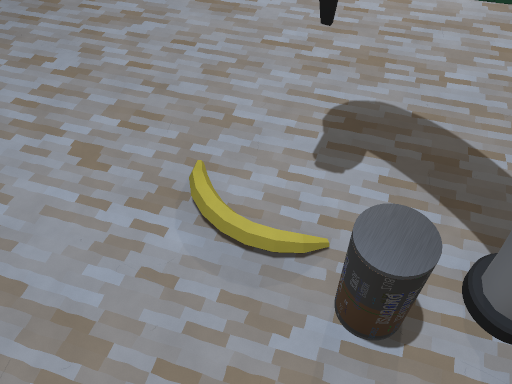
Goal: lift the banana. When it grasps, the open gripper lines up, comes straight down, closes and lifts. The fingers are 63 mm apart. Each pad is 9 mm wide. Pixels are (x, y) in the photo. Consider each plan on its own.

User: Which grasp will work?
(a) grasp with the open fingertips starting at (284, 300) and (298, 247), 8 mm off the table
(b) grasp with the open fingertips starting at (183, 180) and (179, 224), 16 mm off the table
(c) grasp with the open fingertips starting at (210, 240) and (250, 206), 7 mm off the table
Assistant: (c)

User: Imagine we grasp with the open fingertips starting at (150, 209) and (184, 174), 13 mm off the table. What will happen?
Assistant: The fingers miss it, and close on air.

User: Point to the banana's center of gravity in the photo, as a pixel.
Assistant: (236, 216)

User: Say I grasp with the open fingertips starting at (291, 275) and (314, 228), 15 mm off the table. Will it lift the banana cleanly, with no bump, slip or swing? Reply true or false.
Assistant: false

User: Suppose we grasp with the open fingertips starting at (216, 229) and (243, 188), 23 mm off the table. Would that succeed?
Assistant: No

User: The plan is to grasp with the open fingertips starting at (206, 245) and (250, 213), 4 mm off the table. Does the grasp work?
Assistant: Yes

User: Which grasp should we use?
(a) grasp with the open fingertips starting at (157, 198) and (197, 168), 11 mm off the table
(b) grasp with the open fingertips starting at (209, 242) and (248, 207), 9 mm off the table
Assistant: (b)
